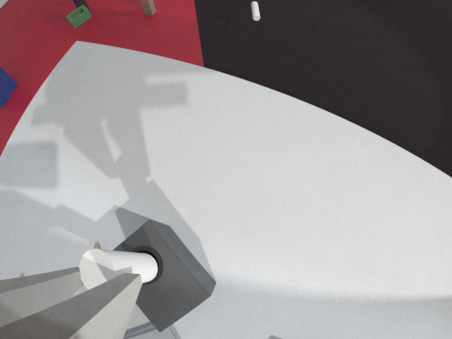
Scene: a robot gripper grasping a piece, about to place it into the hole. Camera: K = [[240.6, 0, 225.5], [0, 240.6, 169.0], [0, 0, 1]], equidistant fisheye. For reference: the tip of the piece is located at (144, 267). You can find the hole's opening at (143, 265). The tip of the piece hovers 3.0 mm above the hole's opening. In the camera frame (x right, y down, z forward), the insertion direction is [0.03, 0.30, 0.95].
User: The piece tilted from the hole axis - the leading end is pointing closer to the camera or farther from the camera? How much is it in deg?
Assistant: Closer, 6 degrees

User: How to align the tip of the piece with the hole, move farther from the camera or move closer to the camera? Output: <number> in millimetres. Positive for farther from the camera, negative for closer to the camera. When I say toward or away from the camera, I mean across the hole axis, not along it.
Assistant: 1

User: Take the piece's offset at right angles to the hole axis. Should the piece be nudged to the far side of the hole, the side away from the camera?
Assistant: Yes

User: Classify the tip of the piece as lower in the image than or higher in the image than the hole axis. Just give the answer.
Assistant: Lower

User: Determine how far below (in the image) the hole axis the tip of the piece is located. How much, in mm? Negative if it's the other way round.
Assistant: 1

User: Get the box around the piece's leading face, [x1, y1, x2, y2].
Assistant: [132, 253, 157, 281]

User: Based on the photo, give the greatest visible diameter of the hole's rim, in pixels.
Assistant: 31 px

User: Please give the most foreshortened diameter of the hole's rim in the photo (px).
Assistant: 28 px

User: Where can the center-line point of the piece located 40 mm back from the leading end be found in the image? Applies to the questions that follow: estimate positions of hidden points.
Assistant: (102, 271)

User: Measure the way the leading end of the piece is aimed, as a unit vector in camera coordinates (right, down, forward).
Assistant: [0.14, 0.32, 0.94]

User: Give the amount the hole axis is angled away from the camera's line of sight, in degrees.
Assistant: 21 degrees

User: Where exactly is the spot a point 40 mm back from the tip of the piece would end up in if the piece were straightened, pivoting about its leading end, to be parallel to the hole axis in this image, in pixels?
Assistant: (111, 274)

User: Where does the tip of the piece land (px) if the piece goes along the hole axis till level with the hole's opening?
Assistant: (146, 267)
